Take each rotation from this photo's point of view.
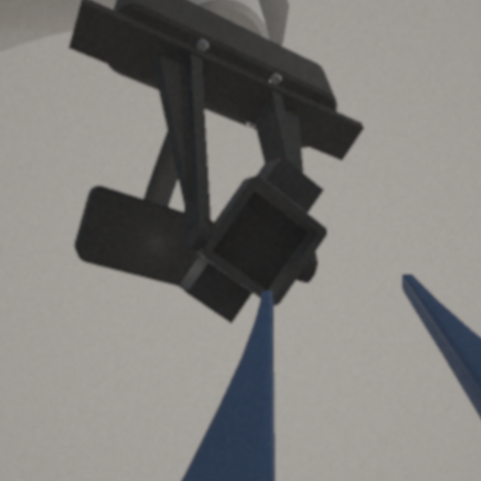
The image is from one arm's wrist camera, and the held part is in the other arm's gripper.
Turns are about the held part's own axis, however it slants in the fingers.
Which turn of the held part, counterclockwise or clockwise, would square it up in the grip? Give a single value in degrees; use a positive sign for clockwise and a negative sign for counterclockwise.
-19
